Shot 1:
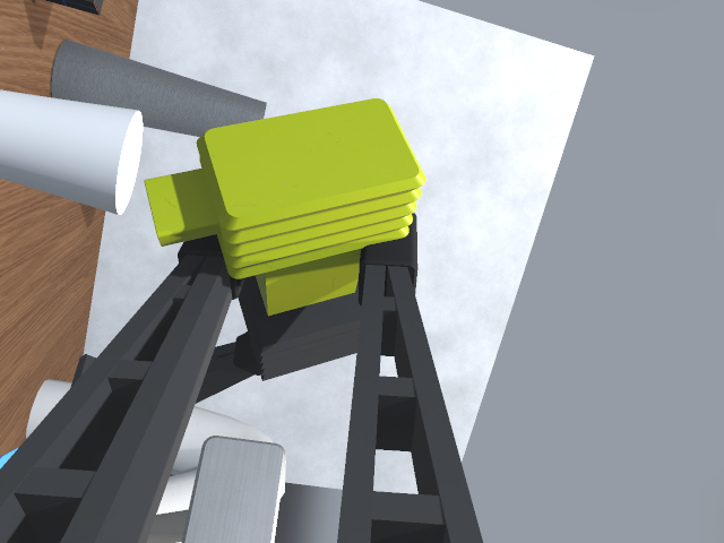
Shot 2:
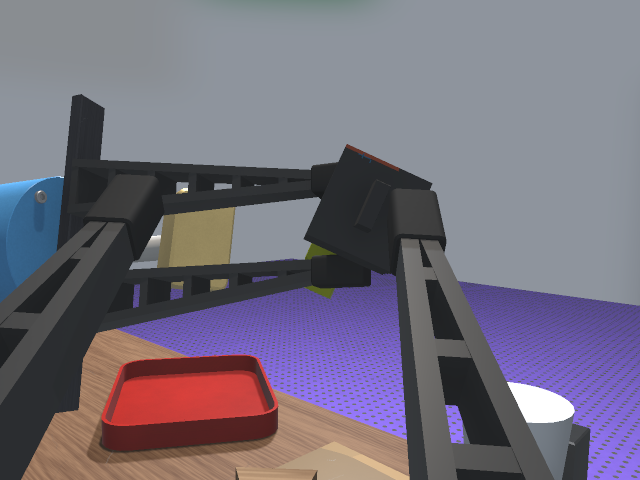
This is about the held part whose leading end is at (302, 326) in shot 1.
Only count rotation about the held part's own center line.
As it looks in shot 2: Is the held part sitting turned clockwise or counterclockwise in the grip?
Clockwise

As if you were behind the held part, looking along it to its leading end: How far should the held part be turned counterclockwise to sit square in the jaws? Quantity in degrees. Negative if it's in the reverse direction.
-24
